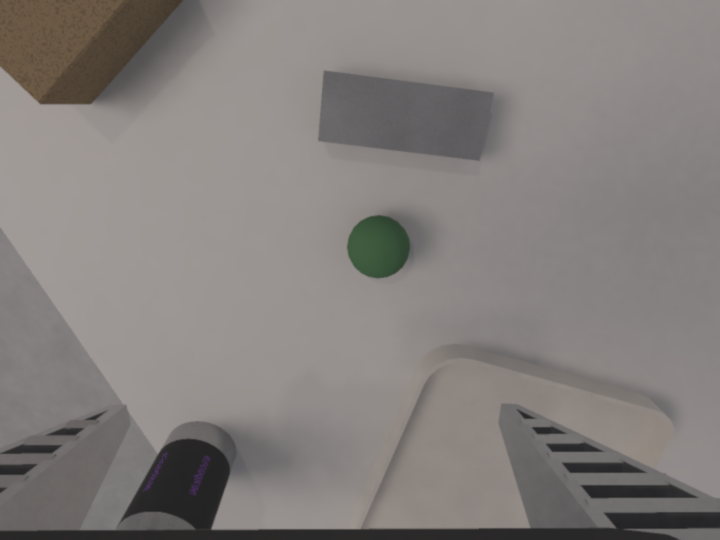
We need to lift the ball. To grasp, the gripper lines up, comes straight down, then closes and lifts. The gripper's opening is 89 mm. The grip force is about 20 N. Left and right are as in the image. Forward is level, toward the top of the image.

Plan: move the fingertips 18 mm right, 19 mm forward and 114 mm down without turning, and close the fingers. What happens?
A finger catches its edge, and pushes it aside.

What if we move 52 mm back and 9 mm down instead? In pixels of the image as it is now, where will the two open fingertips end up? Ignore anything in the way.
(175, 536) and (471, 535)

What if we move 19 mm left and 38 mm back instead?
(83, 529) and (412, 527)
